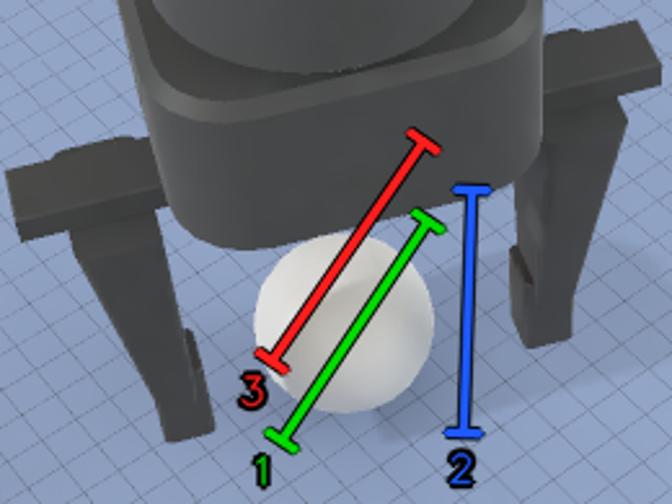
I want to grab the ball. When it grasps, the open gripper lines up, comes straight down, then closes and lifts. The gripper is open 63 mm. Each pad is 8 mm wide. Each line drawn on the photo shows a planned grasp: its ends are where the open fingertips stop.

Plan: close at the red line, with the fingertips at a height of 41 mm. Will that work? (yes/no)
no
